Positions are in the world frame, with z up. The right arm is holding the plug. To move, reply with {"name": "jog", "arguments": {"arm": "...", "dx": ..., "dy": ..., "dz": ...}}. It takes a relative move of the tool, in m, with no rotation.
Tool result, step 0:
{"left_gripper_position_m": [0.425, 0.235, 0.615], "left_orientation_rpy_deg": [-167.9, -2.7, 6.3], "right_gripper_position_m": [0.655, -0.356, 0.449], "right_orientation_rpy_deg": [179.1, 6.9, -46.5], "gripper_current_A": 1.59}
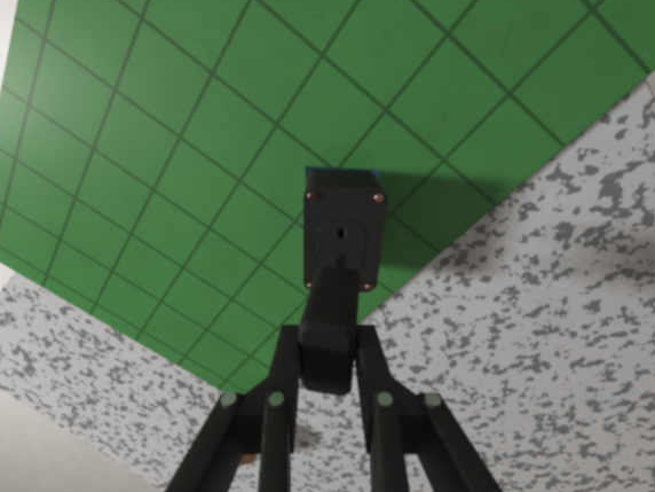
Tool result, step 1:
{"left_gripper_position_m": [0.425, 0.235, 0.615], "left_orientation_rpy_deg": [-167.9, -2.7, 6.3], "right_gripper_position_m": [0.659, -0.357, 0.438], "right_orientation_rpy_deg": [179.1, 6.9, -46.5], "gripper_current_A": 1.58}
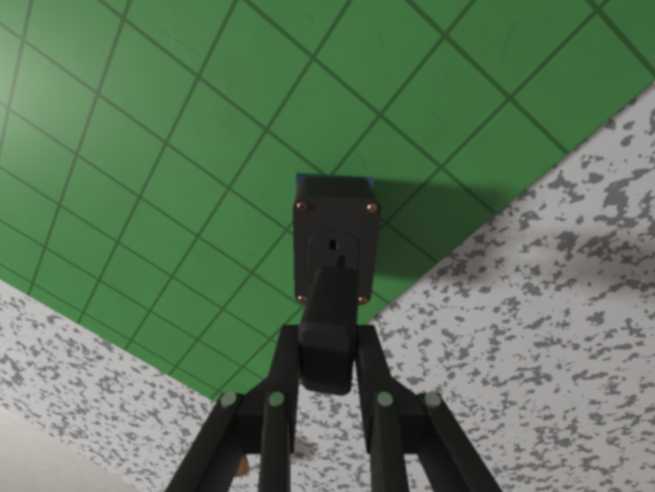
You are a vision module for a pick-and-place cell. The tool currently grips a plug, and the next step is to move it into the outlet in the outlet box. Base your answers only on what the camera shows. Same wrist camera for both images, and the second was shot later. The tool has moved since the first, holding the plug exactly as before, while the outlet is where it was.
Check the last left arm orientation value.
[-167.9, -2.7, 6.3]
